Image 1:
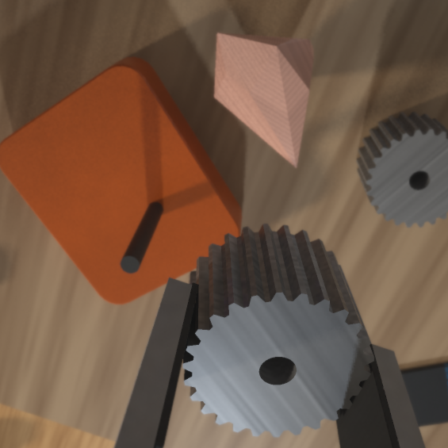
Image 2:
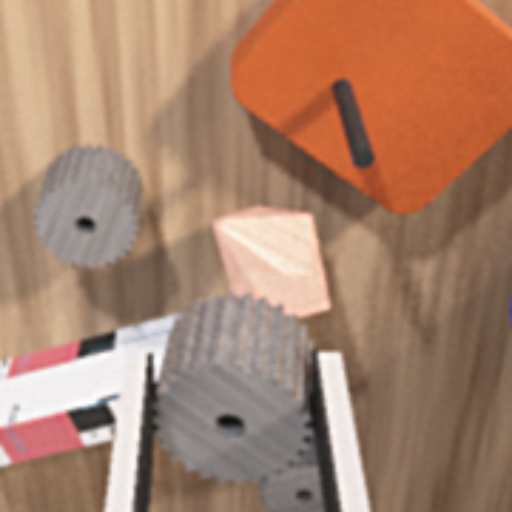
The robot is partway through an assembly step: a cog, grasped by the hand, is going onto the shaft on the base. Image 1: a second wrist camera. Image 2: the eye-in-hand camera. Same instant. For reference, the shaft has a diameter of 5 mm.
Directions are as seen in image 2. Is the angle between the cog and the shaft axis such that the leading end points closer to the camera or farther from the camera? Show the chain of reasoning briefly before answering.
Leading end at (240, 350)
20 mm back along its center line: (230, 423)
If it were straight, that would be at (243, 426)
The difference has a component of 3.7 px closer to the camera
At about 4.13 px/mm, that's 3.7 / 4.13 = 0.9 mm
Its back end leans asin(0.9 / 20) = 3° that way, so its leading end points farther from the camera
Answer: Farther
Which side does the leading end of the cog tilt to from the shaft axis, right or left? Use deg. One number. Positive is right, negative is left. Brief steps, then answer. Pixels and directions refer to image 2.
Leading end at (240, 350)
20 mm back along its center line: (230, 423)
If it were straight, that would be at (243, 426)
The difference has a component of 12.2 px left
At about 5.61 px/mm, that's 12.2 / 5.61 = 2.2 mm
Its back end leans asin(2.2 / 20) = 6° that way, so its leading end points right
Answer: 6
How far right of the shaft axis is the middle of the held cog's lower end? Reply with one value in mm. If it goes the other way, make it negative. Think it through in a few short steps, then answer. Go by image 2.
Leading end at (240, 350), shaft at (363, 158)
Gap along the axis ≈ 34.1 mm
Pushed straight on, it lands at (236, 250)
Its miss has a component of 139.5 px left
Scale that way ≈ 4.52 px/mm
Offset = 139.5 / 4.52 = 30.9 mm
Answer: -30.9
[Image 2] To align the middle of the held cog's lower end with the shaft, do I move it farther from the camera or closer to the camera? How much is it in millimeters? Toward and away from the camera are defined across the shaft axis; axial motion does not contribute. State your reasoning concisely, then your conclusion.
Image 2: leading end at (240, 350), shaft at (363, 158)
Image 1: leading end at (265, 293), shaft at (129, 264)
Let g be the gap along the axis, d the offset away from image 2's camera, and s the offset to the right in image 2
s ≈ -30.8 mm
In image 2 it looks 29.4 mm out along the axis: 0.51 g + 0.85 d + 0.13 s = 29.4
In image 1 it looks -5.4 mm out along the axis: 0.51 g - 0.83 d + 0.23 s = -5.4
Solving: g = 34.0 mm, d = 18.9 mm
Answer: 18.9 mm closer
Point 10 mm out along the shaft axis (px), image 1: (120, 284)
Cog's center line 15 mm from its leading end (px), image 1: (273, 346)
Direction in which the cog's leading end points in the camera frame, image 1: [0.01, -0.51, 0.86]
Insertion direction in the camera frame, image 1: [0.11, -0.45, 0.89]
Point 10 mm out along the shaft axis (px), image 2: (370, 182)
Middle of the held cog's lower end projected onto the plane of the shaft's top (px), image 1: (265, 219)
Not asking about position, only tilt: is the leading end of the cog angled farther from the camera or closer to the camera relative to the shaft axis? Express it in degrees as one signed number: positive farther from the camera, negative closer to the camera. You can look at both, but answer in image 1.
-2
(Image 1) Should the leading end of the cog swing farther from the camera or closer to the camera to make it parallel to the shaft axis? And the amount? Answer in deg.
2 degrees farther
